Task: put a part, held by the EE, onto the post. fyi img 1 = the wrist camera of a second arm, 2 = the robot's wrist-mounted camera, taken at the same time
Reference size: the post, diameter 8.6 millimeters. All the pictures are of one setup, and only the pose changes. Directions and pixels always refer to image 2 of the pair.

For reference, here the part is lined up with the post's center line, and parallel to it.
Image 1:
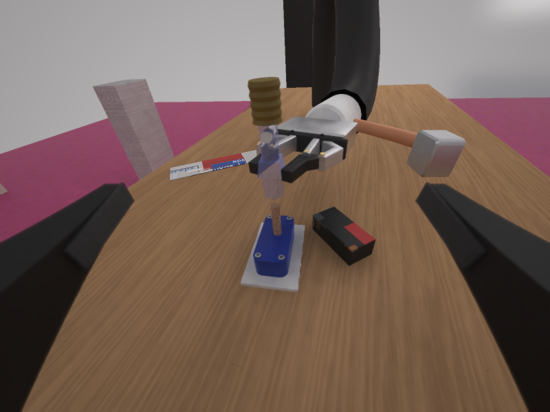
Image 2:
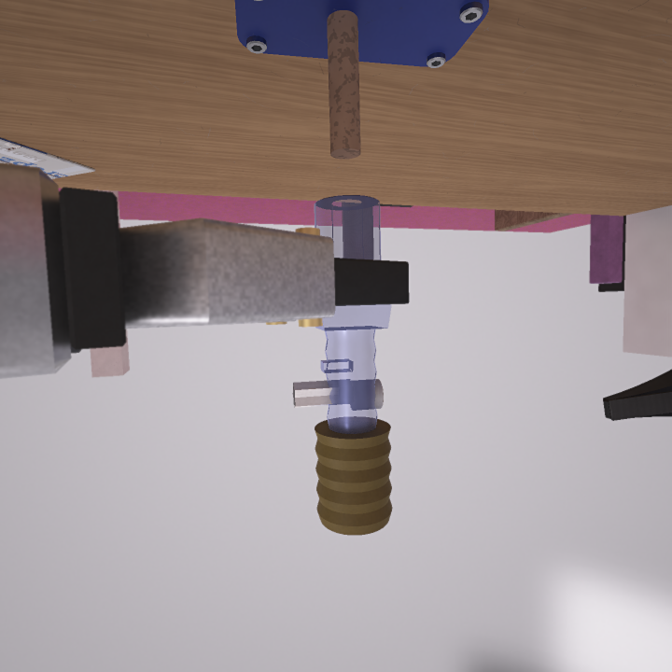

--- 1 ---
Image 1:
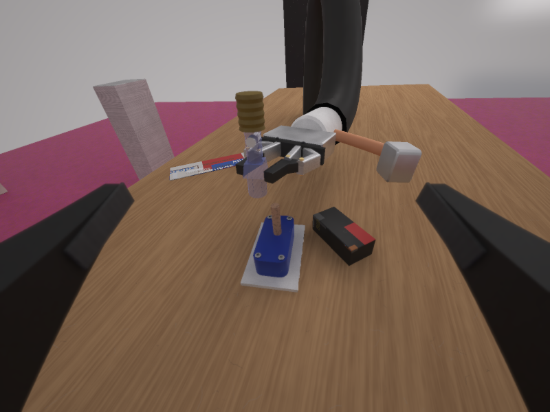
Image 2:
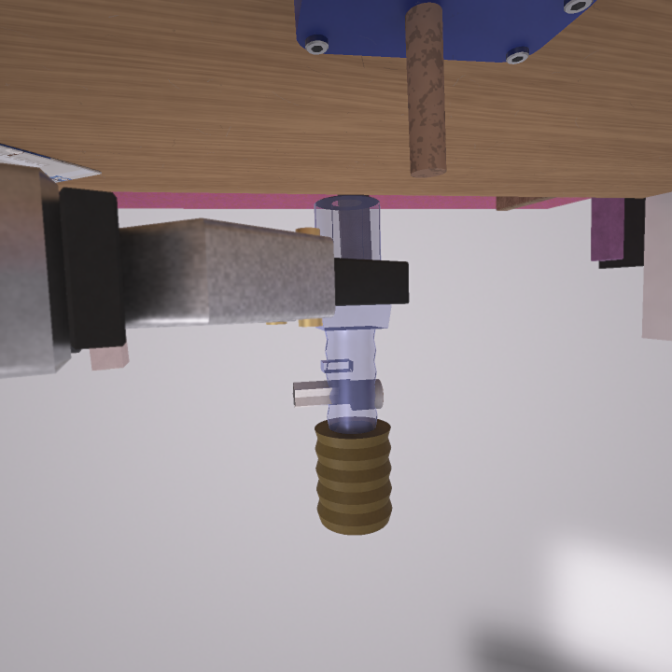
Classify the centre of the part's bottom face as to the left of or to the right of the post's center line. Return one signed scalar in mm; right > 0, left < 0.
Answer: -21.6
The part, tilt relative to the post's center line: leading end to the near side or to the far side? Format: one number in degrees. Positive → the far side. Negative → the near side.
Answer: 3
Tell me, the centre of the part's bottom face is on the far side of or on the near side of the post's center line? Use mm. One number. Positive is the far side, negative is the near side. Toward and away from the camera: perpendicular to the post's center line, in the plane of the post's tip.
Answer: 14.5
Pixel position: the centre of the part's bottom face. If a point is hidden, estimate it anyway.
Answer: (346, 203)
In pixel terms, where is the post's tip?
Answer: (428, 173)
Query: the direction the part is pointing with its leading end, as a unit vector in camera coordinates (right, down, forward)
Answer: [-0.03, -1.00, -0.08]

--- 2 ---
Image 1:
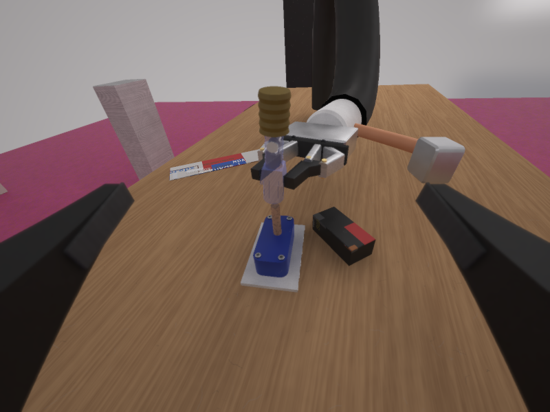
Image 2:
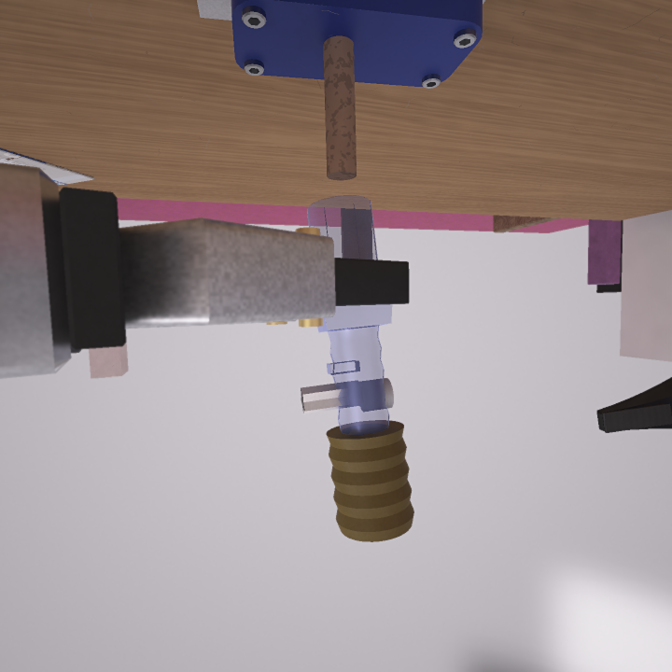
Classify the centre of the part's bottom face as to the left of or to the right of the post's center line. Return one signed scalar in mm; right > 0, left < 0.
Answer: -1.1
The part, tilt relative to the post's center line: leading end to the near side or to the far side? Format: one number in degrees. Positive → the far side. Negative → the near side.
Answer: 5
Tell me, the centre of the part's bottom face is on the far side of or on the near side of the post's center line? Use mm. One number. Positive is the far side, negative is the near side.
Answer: 0.8
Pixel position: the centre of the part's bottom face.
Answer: (338, 206)
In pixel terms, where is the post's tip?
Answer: (341, 176)
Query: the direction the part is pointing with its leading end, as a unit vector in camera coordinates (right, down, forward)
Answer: [-0.12, -0.99, 0.01]

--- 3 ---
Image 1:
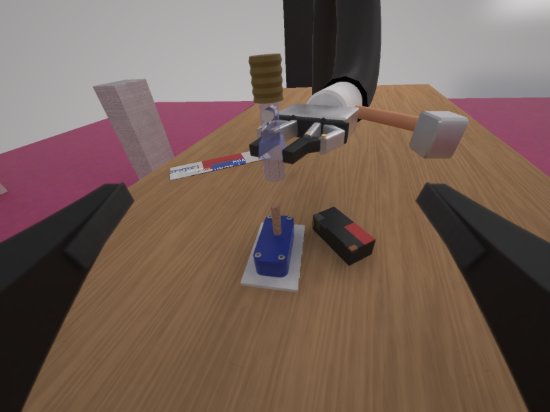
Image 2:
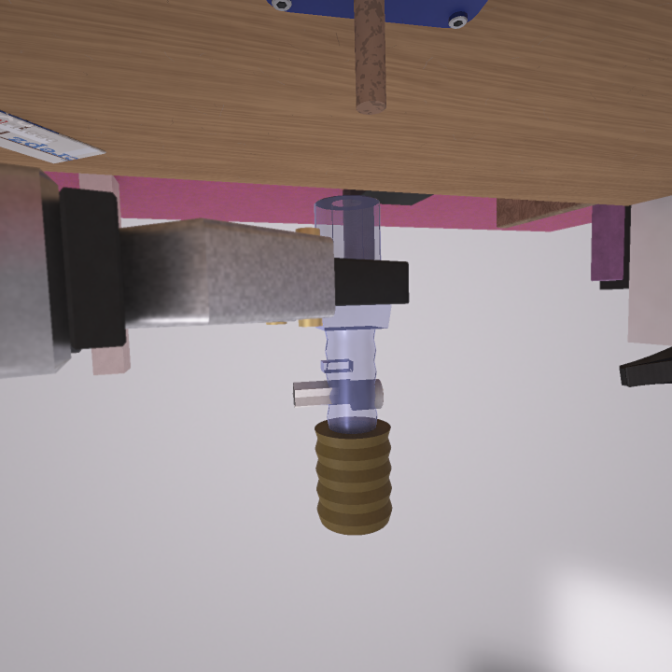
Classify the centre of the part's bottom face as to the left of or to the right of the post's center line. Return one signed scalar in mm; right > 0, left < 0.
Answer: -7.5
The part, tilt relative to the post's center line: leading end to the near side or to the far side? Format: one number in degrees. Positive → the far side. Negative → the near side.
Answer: 0
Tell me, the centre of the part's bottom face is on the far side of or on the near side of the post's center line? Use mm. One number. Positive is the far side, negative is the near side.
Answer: -2.3
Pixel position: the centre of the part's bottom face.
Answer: (346, 203)
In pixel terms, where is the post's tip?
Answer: (371, 107)
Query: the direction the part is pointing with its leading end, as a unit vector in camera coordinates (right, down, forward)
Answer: [-0.03, -1.00, -0.08]

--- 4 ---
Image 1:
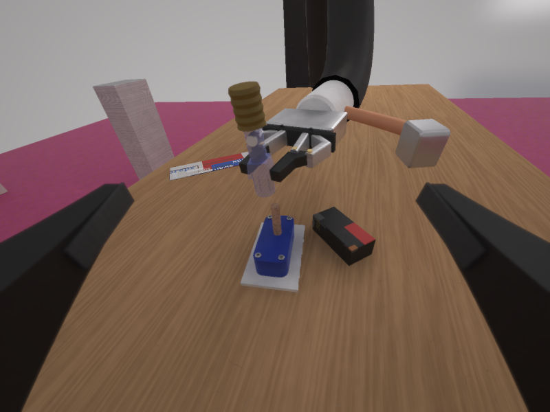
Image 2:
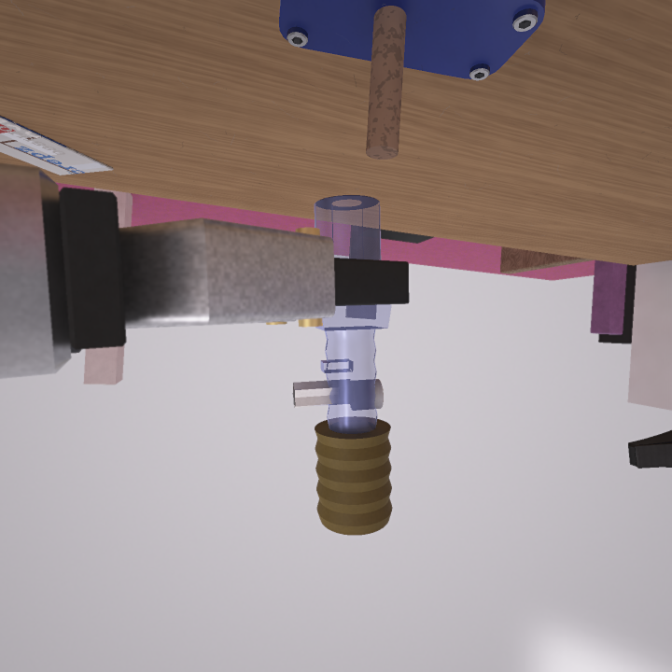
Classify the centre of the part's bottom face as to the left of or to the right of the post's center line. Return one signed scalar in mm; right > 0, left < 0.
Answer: -8.8
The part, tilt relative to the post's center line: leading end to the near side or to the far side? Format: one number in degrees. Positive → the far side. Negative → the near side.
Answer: -4
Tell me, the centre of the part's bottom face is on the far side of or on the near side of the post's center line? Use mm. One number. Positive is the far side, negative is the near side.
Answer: 7.6
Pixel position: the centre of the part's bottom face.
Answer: (346, 203)
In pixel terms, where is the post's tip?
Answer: (381, 153)
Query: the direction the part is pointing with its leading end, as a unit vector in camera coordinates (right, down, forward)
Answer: [-0.03, -1.00, -0.08]

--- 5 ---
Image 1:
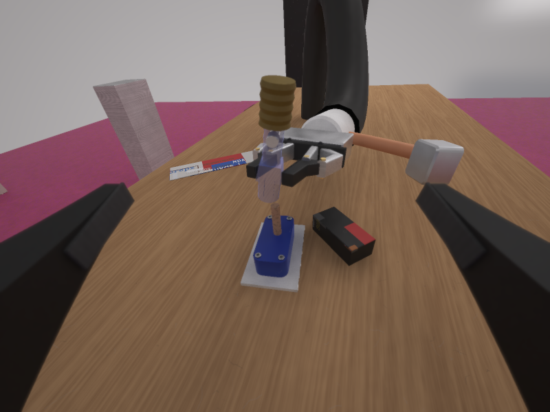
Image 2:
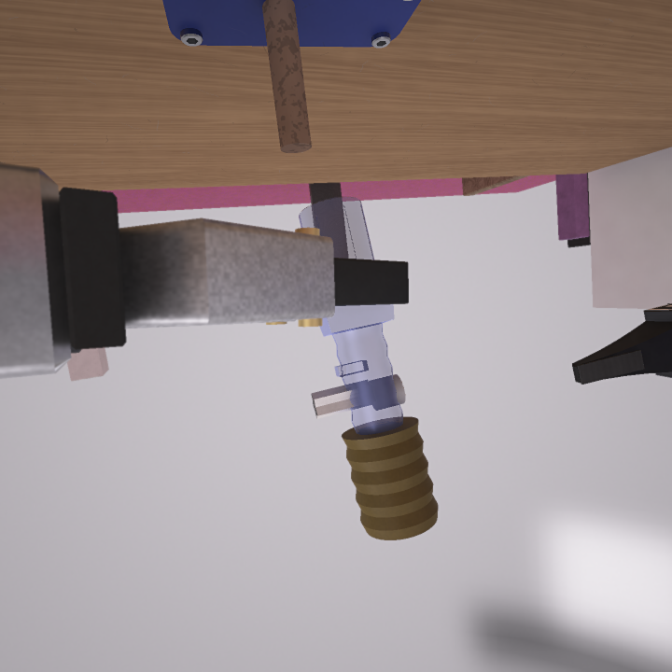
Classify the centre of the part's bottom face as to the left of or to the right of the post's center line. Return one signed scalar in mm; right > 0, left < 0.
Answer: 7.4
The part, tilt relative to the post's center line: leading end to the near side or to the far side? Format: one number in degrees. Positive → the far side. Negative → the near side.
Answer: 9
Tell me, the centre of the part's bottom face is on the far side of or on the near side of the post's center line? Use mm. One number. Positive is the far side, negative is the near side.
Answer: 5.0
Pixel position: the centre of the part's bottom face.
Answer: (329, 209)
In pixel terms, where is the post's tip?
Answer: (296, 148)
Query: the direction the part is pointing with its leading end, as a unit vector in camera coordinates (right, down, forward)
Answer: [-0.22, -0.97, 0.02]
